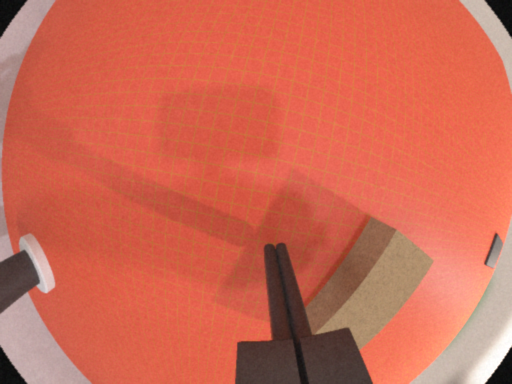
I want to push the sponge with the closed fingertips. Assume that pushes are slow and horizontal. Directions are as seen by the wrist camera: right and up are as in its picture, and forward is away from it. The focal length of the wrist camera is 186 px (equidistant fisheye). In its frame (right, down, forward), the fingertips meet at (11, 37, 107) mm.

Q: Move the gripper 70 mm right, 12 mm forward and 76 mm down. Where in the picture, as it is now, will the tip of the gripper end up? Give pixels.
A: (348, 321)

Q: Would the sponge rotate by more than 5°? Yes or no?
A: Yes
